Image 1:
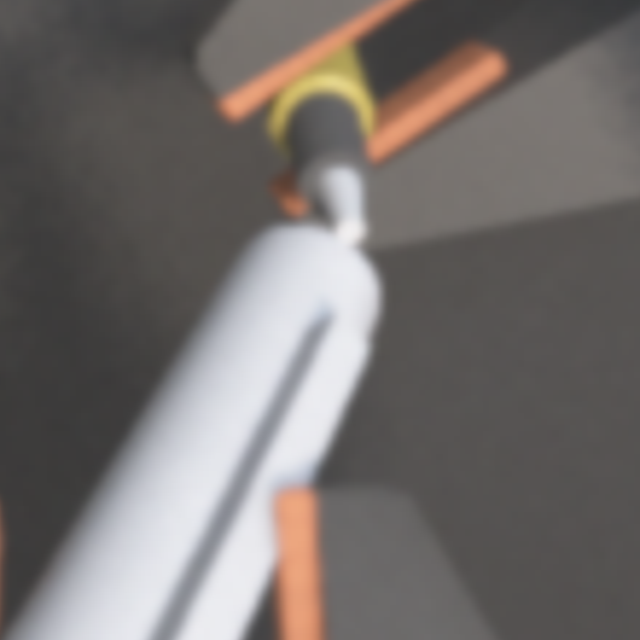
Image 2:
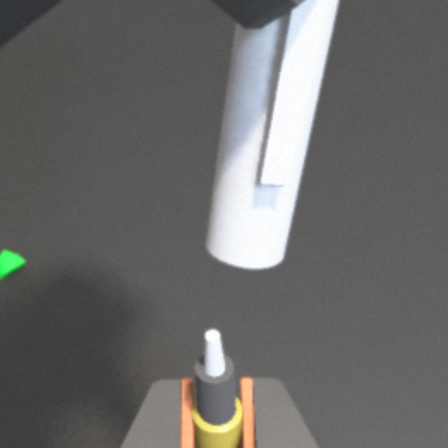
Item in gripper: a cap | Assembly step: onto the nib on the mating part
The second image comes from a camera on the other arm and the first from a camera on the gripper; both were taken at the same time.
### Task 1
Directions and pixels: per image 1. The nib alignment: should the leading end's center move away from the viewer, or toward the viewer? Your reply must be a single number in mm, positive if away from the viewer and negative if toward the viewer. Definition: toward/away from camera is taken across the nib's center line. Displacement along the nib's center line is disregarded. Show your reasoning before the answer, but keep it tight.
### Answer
Image 1: leading end at x=305, y=291, nib at x=349, y=231
Image 2: leading end at x=244, y=251, nib at x=212, y=335
Let g be the gap along the axis, d the offset away from image 1's camera, and s the offset to the right in image 1
s ≈ -3.8 mm
In image 1 it looks 3.0 mm out along the axis: 0.47 g + 0.88 d + 0.03 s = 3.0
In image 2 it looks 4.6 mm across the axis (right is positive): -0.94 d - 0.34 s = 4.6
Solving: g = 13.2 mm, d = -3.5 mm
=> +3.5
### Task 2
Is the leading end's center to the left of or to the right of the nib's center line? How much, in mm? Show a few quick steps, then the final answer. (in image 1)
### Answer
Leading end at x=305, y=291, nib at x=349, y=231
Gap along the axis ≈ 13.2 mm
Pushed straight on, it lands at x=288, y=201
Its miss has a component of 53.1 px to the left
Scale that way ≈ 14.11 px/mm
Offset = 53.1 / 14.11 = 3.8 mm
=> left, 3.8 mm
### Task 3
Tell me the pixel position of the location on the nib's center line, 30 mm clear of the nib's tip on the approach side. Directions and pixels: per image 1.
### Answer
x=409, y=468
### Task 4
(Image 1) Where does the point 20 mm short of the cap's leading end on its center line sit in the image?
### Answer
x=219, y=454
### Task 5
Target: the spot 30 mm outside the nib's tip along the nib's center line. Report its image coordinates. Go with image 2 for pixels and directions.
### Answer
x=200, y=146
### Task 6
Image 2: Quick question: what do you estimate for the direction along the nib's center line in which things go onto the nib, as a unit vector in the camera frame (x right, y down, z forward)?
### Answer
[0.07, 0.68, 0.73]
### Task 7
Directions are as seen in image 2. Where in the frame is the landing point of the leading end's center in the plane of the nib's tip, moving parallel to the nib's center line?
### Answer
x=244, y=320
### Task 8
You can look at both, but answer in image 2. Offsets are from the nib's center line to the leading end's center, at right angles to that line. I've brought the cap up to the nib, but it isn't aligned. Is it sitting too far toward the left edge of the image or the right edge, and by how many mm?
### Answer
The right edge, 4.5 mm
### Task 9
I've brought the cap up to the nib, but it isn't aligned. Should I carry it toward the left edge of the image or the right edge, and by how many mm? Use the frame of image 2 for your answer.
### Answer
The left edge, 4.5 mm
